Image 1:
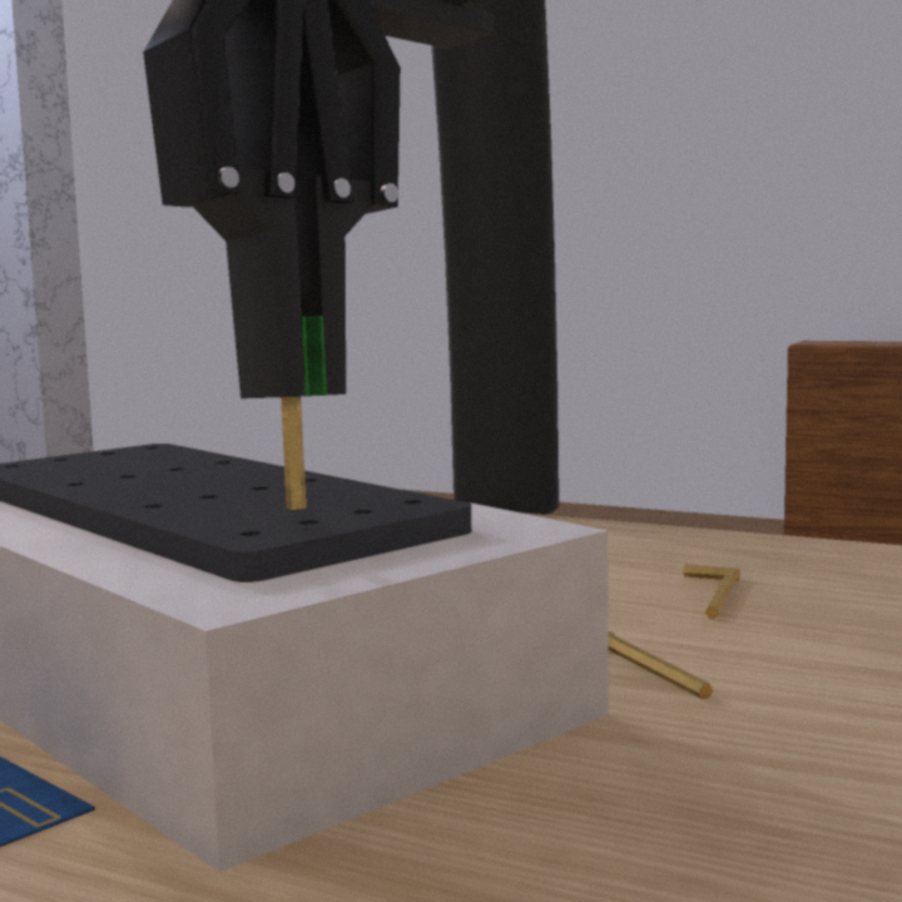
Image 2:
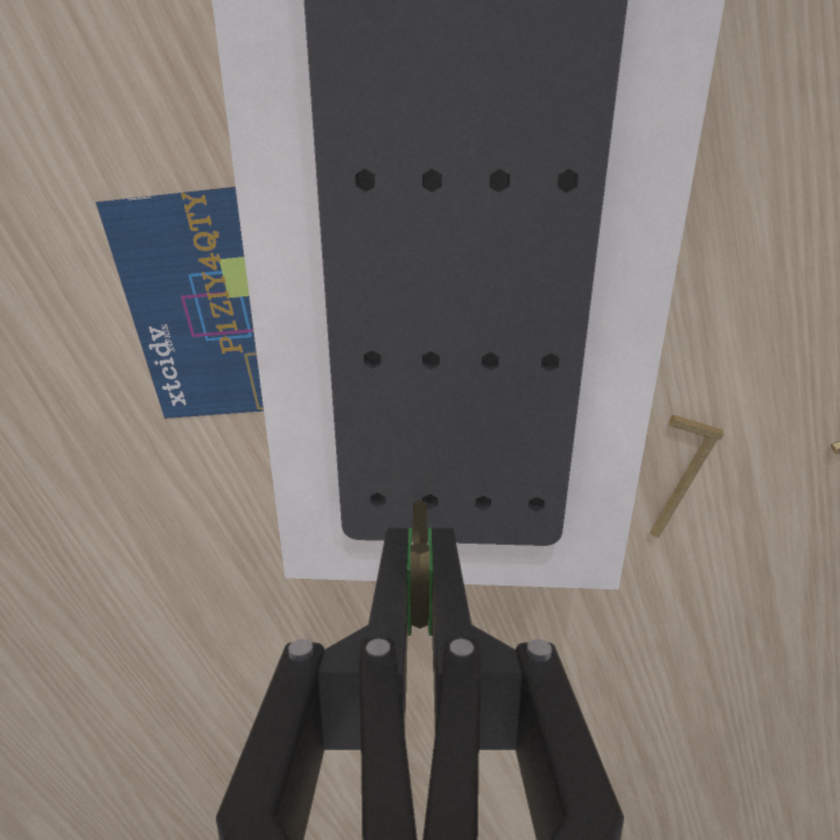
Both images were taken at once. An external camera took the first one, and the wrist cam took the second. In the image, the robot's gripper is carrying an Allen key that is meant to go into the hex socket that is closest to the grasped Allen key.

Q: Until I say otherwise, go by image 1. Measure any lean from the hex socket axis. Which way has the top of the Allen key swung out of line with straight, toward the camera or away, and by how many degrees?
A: Away from the camera, 6°
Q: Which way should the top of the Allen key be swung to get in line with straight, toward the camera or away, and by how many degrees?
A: Toward the camera, 6°
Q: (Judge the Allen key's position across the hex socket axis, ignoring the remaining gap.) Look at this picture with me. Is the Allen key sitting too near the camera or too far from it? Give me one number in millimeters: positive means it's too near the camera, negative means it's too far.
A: +1.2 mm
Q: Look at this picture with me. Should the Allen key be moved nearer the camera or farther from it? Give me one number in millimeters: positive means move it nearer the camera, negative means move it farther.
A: -1.2 mm
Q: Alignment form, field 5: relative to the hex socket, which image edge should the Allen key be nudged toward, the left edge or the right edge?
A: Right edge
